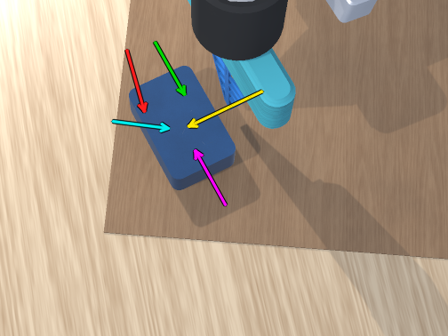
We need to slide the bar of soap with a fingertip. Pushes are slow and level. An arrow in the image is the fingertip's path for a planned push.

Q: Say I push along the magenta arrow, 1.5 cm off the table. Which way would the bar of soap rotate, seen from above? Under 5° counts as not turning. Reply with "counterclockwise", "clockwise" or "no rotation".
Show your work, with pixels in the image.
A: The push goes from [225, 204] to [195, 150].
In the image, it goes mostly up.
The center of mass is at [181, 127].
The push's line passes through the center of mass.
Pushing up, through the center of mass, slides it with almost no turn.
Answer: no rotation
